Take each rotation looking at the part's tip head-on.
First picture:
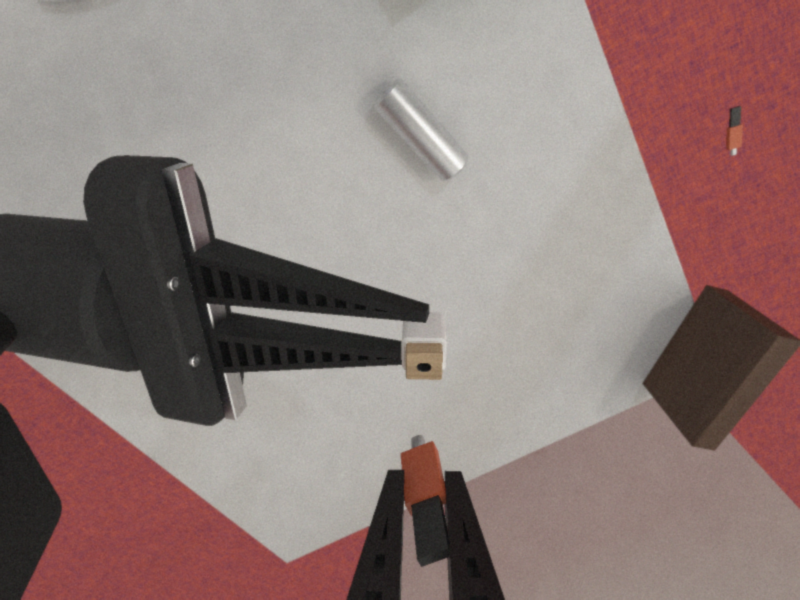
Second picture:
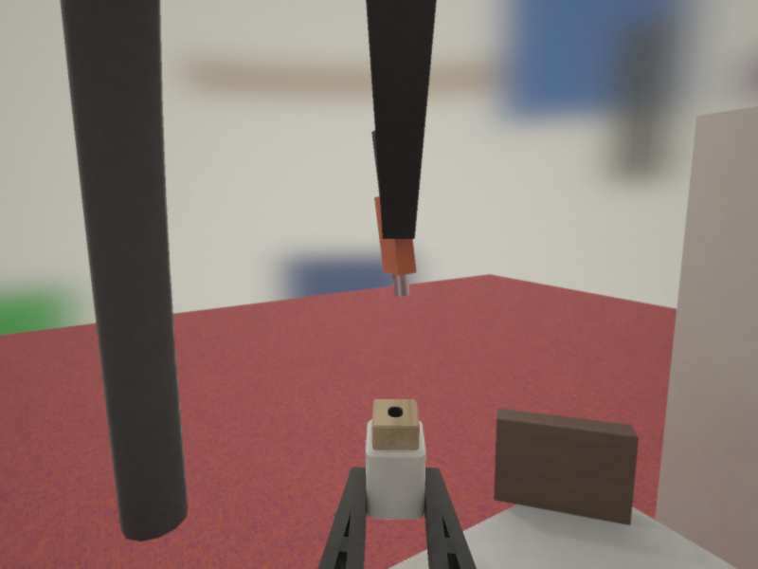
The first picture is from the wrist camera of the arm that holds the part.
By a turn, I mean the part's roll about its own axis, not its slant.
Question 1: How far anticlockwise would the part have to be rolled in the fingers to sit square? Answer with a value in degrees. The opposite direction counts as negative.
23
